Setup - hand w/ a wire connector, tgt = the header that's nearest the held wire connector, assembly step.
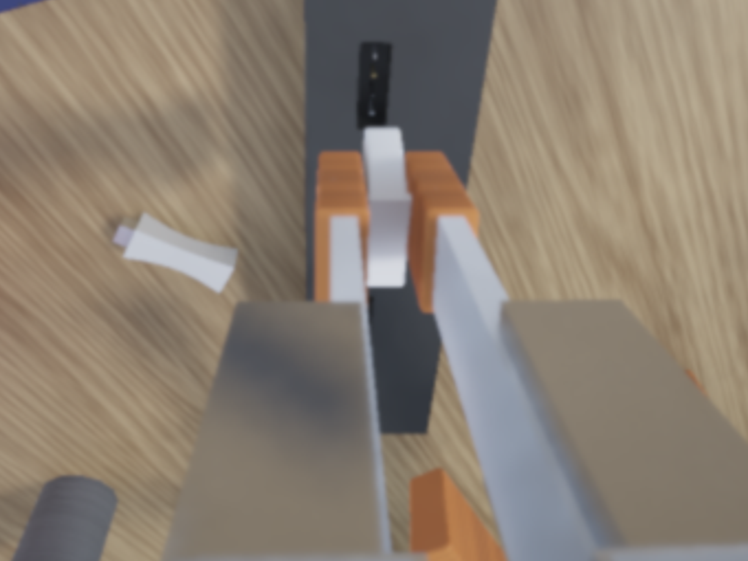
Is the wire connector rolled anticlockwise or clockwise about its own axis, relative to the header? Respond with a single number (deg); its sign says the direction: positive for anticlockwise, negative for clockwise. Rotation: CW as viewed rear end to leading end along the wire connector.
2
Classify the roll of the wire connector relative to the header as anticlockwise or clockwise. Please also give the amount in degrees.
anticlockwise, 2°
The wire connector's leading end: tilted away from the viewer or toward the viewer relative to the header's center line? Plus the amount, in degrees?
toward, 9°
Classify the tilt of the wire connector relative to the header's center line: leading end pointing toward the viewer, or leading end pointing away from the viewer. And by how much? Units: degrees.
toward, 9°
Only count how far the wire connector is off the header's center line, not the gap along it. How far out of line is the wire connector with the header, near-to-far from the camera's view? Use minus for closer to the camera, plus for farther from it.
+9.9 mm
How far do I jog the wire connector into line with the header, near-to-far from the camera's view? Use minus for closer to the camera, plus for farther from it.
-9.9 mm
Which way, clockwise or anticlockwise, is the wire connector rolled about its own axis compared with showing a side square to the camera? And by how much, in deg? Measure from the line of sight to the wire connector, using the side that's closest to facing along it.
clockwise, 6°
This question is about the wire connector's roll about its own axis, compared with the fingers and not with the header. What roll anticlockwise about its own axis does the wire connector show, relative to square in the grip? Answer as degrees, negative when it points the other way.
1
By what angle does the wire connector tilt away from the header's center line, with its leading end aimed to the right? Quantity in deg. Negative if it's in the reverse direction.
1
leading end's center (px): (380, 169)
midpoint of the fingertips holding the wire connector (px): (380, 194)
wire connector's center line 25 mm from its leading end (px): (386, 241)
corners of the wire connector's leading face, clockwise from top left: (364, 128), (399, 127), (393, 207), (362, 207)
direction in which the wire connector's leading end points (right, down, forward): [-0.03, -0.65, 0.76]
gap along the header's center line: 29.4 mm
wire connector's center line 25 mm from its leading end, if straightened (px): (387, 228)
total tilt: 9°
